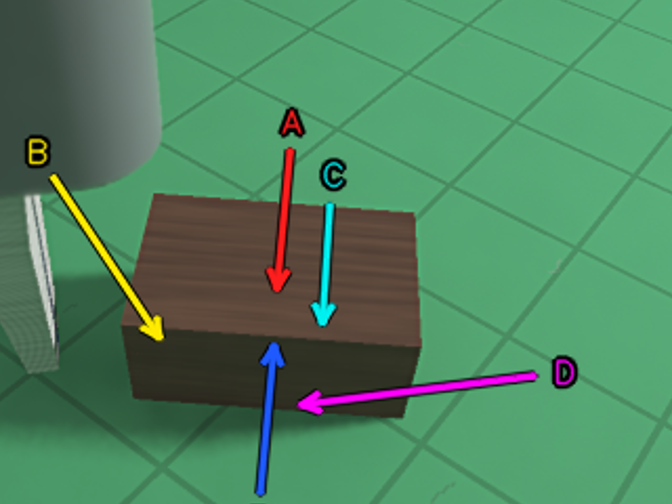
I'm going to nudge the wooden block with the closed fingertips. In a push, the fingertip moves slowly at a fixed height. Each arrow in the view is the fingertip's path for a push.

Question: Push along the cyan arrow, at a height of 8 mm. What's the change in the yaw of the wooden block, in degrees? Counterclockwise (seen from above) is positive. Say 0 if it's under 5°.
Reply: -38
